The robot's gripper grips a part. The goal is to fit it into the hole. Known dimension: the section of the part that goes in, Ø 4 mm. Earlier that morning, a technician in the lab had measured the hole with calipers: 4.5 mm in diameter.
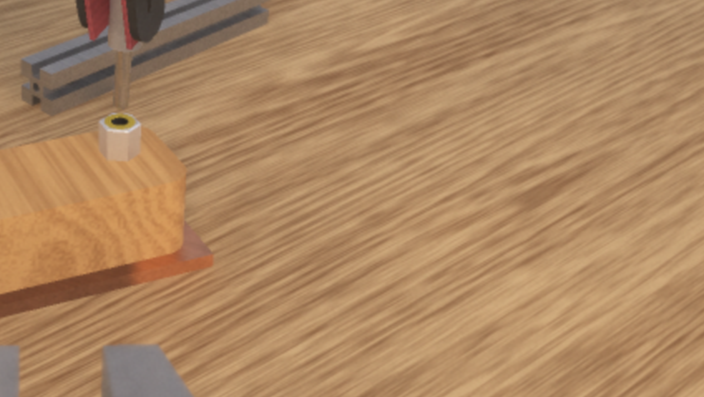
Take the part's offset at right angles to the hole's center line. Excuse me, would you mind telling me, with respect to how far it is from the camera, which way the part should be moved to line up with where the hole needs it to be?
Nearer the camera
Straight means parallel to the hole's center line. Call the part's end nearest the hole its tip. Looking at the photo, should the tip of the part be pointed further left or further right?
It should be pointed further right.
